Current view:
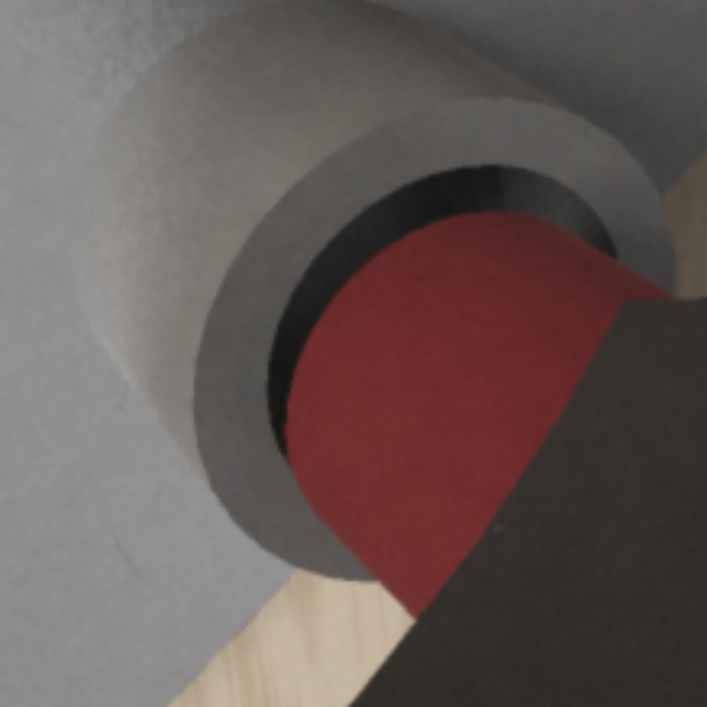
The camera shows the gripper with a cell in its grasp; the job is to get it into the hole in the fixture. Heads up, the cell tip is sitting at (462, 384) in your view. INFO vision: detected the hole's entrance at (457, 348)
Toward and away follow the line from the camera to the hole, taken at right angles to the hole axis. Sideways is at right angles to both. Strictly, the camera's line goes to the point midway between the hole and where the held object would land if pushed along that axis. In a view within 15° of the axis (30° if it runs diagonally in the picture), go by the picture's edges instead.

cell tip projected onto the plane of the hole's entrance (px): (432, 356)
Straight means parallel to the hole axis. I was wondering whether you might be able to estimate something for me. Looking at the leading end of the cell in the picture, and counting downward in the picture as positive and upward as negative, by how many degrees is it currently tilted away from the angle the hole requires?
+2°
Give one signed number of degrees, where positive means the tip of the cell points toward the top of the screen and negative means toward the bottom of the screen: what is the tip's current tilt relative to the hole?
-2
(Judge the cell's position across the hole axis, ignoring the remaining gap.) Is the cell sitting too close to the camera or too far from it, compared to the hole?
Too close
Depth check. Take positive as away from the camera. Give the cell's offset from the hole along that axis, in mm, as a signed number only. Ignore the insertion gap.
-1.1
